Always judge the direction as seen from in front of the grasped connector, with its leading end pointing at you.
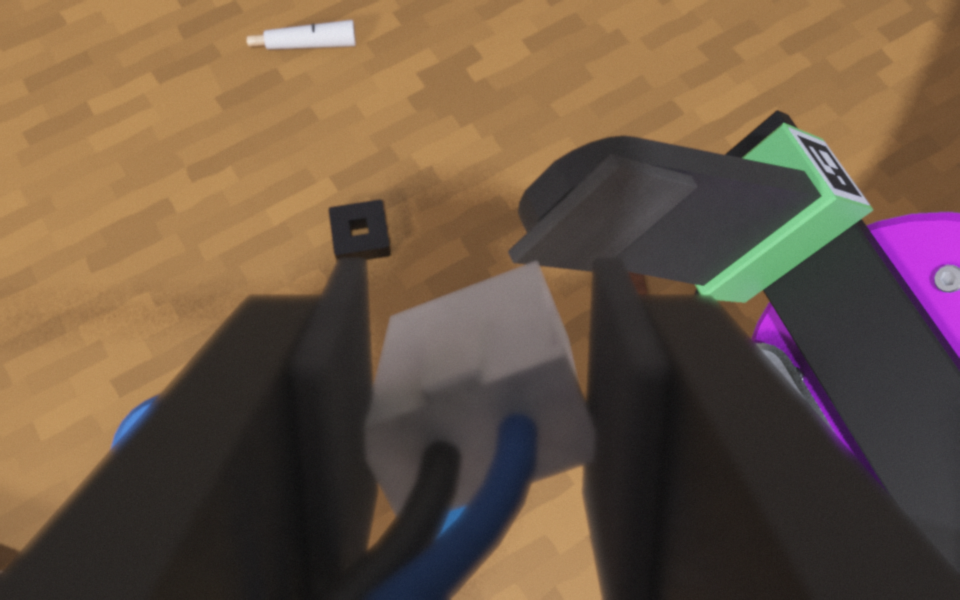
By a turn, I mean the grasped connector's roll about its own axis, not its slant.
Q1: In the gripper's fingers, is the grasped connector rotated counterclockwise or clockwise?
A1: clockwise
